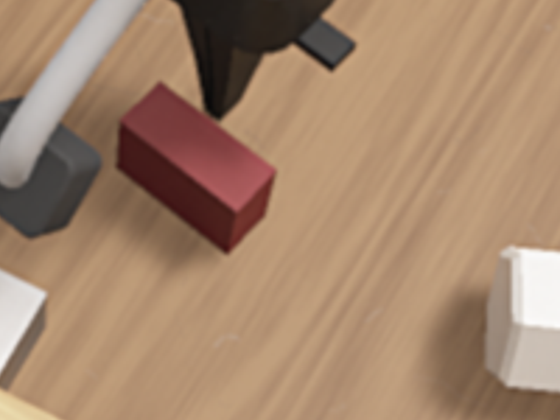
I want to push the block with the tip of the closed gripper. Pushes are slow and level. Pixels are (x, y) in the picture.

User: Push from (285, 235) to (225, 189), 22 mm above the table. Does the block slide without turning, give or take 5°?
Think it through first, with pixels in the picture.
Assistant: In the picture, it goes mostly left.
The center of mass is at (193, 168).
The push's line passes through the center of mass.
Pushing left, through the center of mass, slides it with almost no turn.
Answer: Yes.
